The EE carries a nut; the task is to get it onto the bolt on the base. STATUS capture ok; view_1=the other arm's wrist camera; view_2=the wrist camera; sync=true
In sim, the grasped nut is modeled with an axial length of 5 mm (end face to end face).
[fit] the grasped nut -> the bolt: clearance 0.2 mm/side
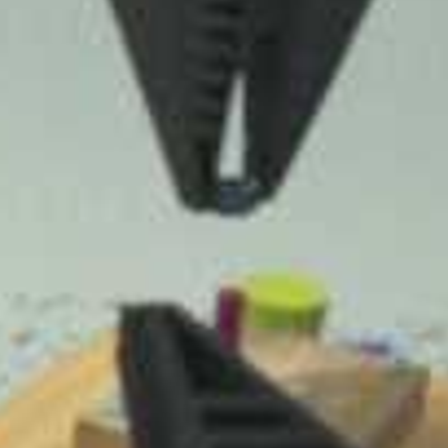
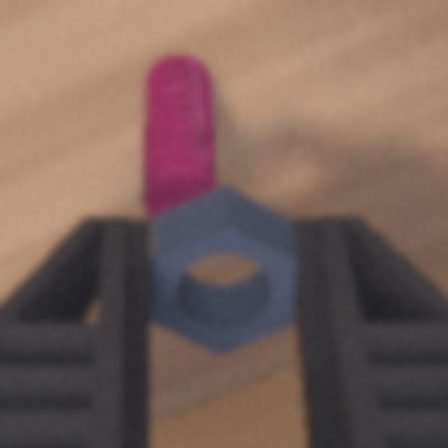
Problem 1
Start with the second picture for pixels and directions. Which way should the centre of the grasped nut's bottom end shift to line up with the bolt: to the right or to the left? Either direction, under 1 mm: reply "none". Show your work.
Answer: Leading end at [221, 247], bolt at [179, 200]
Gap along the axis ≈ 14.1 mm
Pushed straight on, it lands at [216, 137]
Its miss has a component of 39.1 px to the right
Scale that way ≈ 13.04 px/mm
Offset = 39.1 / 13.04 = 3.0 mm
So: Left
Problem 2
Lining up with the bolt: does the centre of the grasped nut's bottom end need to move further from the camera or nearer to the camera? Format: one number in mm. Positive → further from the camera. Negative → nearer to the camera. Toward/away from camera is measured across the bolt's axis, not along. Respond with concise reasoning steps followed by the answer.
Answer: The second picture: leading end at [221, 247], bolt at [179, 200]
The first picture: leading end at [229, 208], bolt at [231, 292]
Let g be the gap along the axis, d the offset away from the second picture's camera, and s the offset to the right in the second picture
s ≈ 3.0 mm
In the second picture it looks 3.3 mm out along the axis: 0.57 g + 0.82 d - 0.01 s = 3.3
In the first picture it looks 15.4 mm out along the axis: 0.94 g - 0.26 d + 0.24 s = 15.4
Solving: g = 14.0 mm, d = -5.7 mm
So: 5.7
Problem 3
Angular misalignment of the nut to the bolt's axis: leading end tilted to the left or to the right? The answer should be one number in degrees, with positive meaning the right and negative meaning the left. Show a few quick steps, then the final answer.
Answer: Leading end at [221, 247]
10 mm back along its center line: [225, 337]
If it were straight, that would be at [225, 337]
The difference has a component of 0.0 px to the right
At about 15.29 px/mm, that's 0.0 / 15.29 = 0.0 mm
Its tail end leans asin(0.0 / 10) = 0° that way
So: 0
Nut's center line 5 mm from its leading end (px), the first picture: [231, 183]
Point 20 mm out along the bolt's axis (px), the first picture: [240, 189]
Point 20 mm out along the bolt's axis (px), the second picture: [181, 367]
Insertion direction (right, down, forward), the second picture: [0.00, -0.51, 0.86]
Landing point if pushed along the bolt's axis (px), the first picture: [223, 279]
